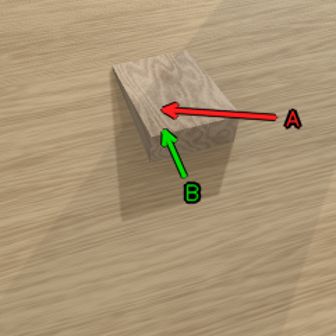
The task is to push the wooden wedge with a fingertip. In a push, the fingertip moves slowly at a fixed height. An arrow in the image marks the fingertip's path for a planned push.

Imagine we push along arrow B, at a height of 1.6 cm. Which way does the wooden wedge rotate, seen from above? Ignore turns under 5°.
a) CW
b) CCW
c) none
a

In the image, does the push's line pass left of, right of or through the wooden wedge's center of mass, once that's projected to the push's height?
Left of it

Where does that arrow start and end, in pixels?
From [184, 175] to [164, 132]
